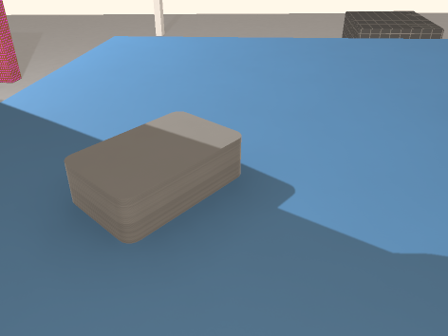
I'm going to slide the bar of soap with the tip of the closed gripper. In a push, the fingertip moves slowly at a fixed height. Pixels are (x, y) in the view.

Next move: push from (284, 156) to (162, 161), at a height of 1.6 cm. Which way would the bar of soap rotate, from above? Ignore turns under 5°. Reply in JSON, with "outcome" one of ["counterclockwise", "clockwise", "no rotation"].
{"outcome": "counterclockwise"}
